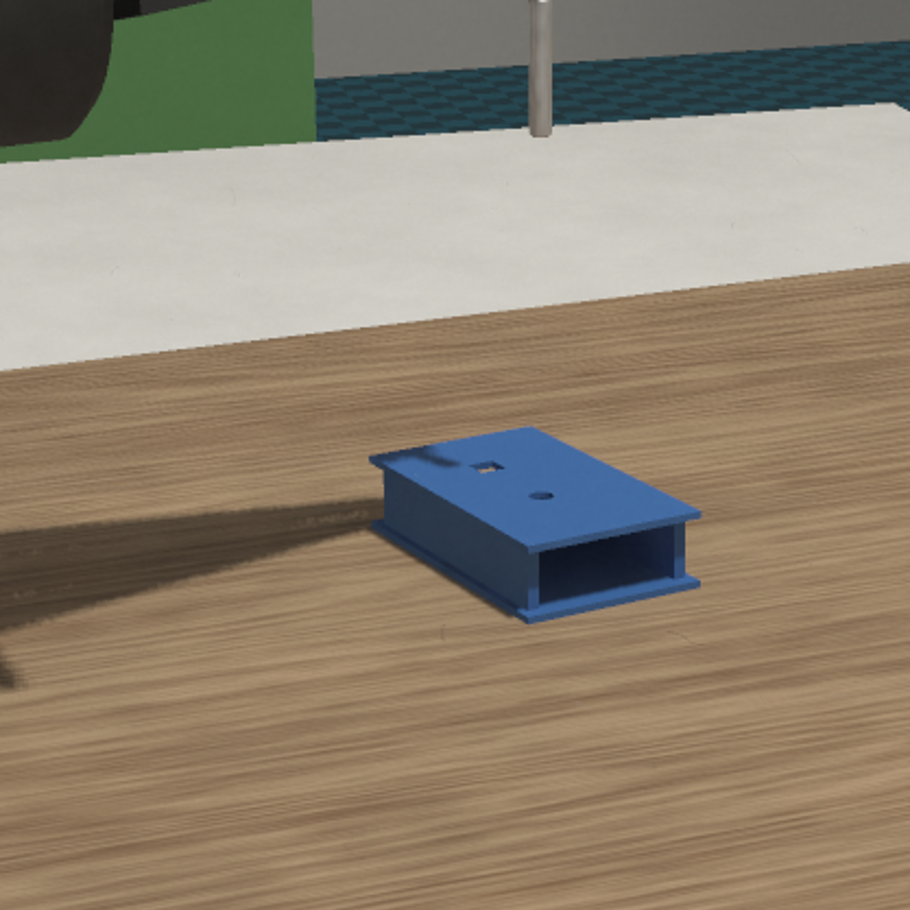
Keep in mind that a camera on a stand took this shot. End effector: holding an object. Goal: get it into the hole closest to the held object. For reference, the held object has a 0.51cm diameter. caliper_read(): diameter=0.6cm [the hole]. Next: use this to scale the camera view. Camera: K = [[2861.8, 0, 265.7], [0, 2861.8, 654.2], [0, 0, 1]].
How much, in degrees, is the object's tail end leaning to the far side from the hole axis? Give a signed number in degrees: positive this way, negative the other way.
-0.1
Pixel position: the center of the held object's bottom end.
(540, 136)
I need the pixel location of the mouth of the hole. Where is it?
(541, 495)
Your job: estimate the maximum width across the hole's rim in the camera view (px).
25 px
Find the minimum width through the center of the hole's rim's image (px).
8 px
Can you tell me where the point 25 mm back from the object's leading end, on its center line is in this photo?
(540, 23)
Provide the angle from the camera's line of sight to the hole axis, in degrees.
71.2°
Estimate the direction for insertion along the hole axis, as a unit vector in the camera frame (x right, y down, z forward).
[0.04, 0.93, 0.37]
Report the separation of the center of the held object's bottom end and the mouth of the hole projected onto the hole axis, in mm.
85.4 mm
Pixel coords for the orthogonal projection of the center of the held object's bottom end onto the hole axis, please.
(541, 135)
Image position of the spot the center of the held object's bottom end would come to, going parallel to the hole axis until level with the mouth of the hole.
(541, 496)
